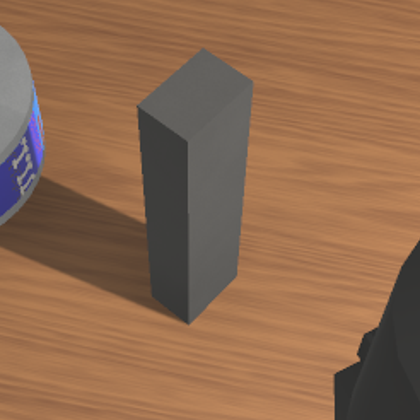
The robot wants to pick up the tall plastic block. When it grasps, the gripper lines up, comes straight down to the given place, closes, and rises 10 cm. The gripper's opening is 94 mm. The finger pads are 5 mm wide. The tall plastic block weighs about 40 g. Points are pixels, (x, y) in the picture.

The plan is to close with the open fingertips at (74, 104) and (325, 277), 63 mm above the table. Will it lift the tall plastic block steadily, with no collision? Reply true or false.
true
